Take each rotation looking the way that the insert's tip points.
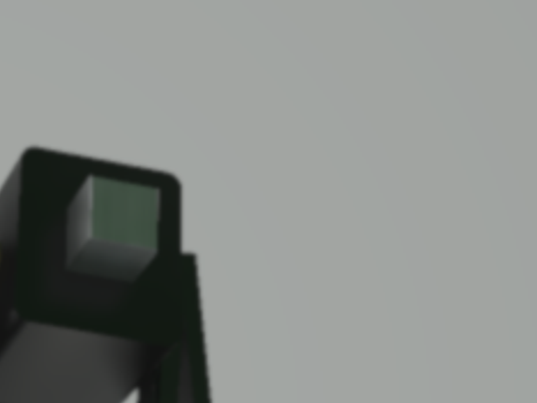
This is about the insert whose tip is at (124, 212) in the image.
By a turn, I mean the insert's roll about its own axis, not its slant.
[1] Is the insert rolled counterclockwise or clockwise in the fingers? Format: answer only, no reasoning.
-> counterclockwise
